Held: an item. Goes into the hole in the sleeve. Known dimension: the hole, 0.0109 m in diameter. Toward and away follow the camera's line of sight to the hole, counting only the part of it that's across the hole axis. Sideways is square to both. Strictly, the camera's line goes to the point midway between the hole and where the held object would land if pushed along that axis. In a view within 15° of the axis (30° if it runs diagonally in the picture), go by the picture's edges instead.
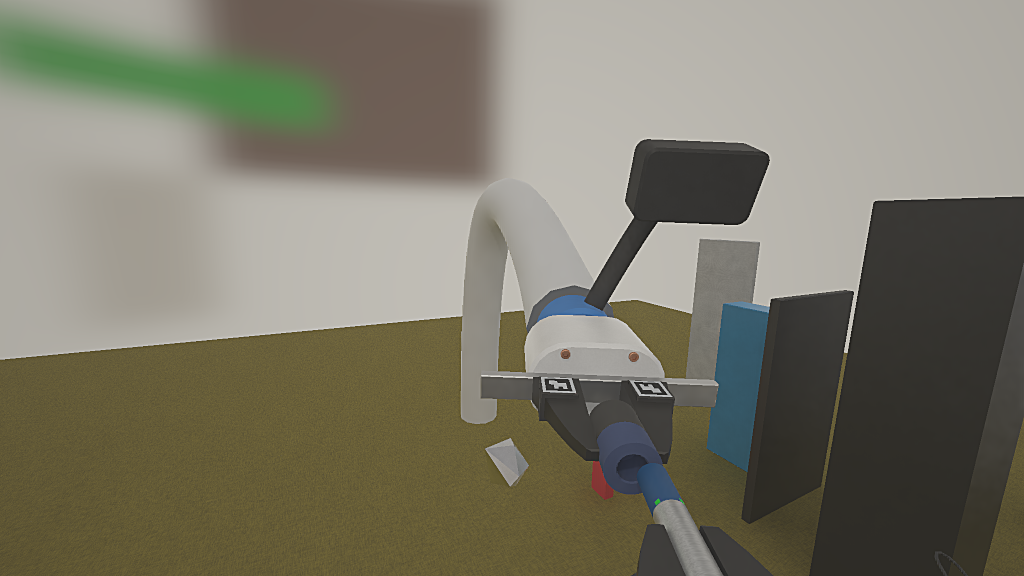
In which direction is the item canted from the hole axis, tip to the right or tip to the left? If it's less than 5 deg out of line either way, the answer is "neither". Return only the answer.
neither
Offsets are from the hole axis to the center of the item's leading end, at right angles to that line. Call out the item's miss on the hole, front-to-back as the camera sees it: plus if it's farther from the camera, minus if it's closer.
+3.0 mm
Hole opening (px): (632, 469)
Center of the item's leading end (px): (651, 475)
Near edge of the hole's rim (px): (627, 456)
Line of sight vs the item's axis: 41 deg
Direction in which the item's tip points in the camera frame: [0.02, -0.22, 0.97]
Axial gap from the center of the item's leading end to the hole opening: 2.4 mm
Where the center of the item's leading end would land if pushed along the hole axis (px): (649, 470)
